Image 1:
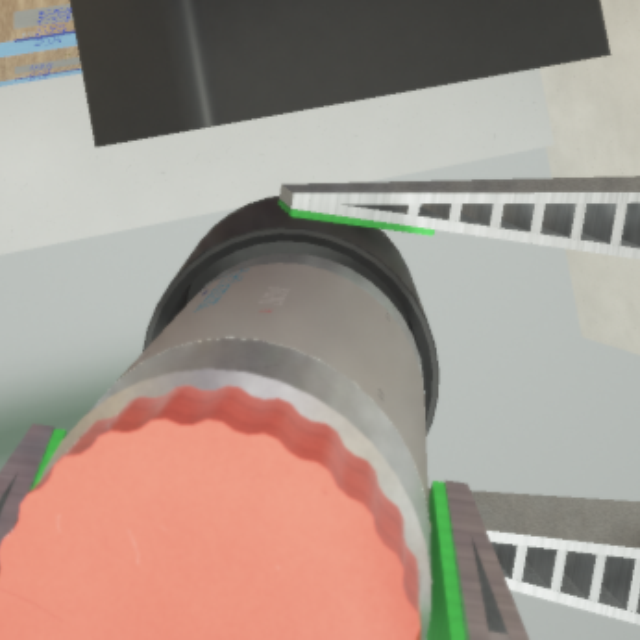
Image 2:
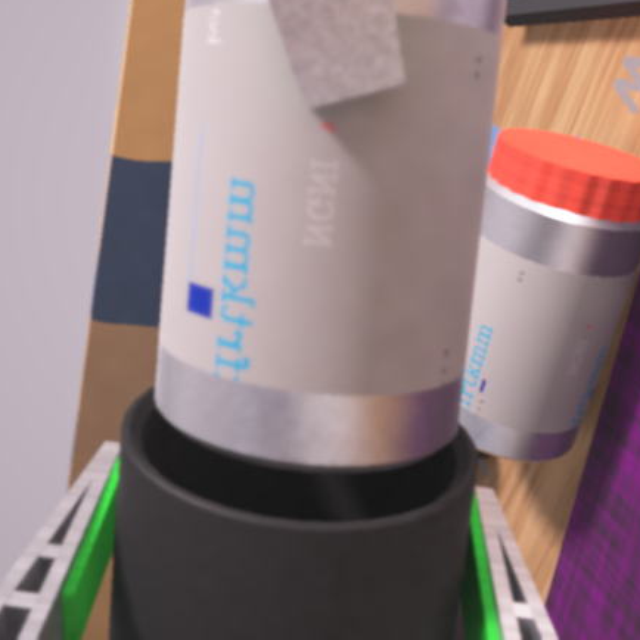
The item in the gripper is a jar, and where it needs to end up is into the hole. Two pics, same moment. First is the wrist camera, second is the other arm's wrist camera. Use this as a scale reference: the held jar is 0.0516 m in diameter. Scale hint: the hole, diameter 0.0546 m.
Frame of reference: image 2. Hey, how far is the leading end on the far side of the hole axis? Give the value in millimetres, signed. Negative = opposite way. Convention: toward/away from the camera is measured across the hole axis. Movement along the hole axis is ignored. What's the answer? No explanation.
-1
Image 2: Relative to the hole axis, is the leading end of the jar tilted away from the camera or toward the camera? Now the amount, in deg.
4 deg toward
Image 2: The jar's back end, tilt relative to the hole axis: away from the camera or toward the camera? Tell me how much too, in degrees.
4 deg away
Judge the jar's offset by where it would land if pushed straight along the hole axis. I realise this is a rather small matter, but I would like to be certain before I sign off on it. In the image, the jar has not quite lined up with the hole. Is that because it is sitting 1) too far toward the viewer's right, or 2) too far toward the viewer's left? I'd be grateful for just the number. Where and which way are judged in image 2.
1
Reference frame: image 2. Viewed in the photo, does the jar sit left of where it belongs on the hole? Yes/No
No
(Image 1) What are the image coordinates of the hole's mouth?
(288, 375)
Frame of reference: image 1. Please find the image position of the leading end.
(293, 378)
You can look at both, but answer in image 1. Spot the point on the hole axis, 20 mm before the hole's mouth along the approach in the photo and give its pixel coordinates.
(283, 409)
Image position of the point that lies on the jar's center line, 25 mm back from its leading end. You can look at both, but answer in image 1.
(277, 421)
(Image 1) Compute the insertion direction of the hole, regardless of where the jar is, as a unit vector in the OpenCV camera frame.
[0.10, -0.03, 0.99]
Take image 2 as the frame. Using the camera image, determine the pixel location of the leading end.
(305, 412)
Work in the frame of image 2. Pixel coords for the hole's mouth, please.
(300, 426)
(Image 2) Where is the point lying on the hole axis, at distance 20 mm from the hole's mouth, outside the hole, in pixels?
(311, 316)
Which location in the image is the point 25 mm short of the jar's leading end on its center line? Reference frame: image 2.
(319, 270)
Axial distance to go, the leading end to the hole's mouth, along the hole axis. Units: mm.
3 mm
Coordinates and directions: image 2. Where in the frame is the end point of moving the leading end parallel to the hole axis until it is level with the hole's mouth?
(304, 429)
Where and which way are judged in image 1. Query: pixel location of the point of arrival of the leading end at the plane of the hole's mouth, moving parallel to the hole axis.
(294, 373)
